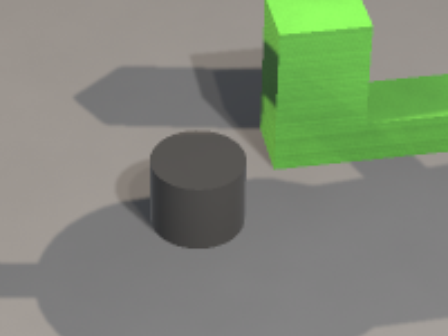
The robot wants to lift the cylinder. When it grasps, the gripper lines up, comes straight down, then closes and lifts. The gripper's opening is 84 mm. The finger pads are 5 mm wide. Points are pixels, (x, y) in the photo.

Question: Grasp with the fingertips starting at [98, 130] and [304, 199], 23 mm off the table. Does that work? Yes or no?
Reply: Yes
